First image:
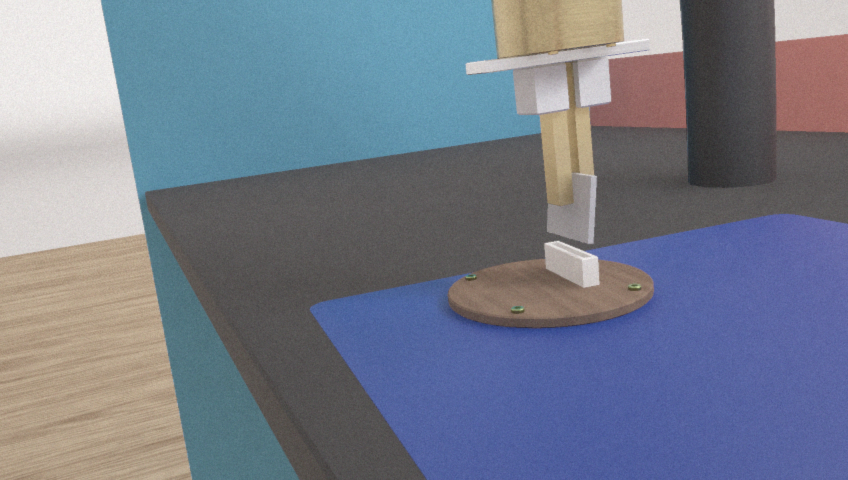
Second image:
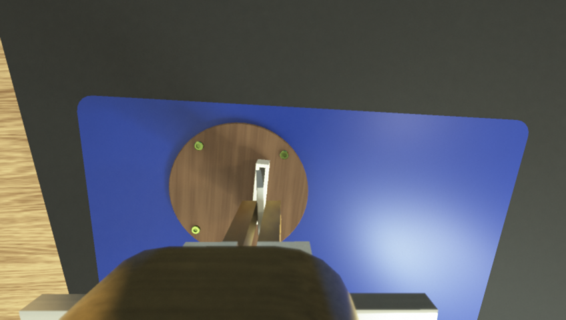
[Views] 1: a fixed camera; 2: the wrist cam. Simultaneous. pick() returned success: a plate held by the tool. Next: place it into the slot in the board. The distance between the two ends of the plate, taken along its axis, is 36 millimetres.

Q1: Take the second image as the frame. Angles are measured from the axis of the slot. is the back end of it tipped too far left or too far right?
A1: right
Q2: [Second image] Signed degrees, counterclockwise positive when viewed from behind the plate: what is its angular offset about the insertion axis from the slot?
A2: +7
